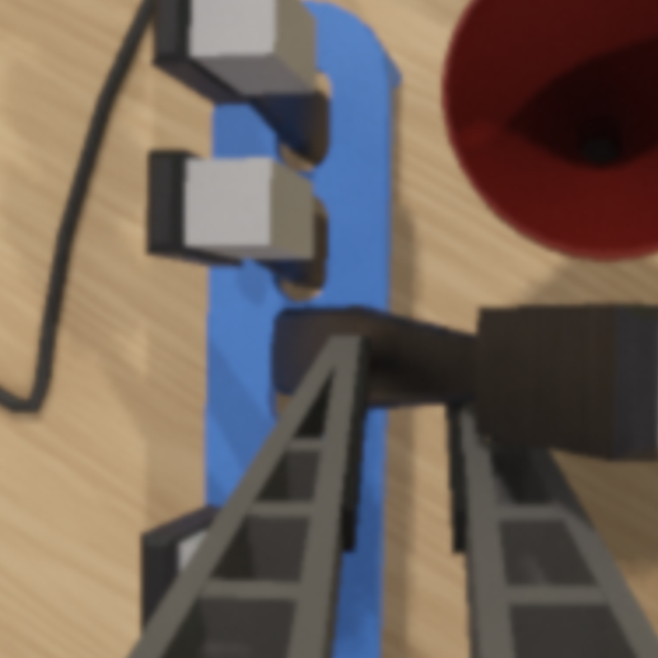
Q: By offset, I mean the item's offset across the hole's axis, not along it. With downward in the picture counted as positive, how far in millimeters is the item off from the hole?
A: -4.2 mm
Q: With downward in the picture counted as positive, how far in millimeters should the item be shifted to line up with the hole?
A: +4.2 mm
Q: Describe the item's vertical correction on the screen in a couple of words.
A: Move it down
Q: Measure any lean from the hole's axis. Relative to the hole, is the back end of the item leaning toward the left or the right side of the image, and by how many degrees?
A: Toward the right side, 28 degrees
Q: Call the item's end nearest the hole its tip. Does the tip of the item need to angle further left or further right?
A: Further right
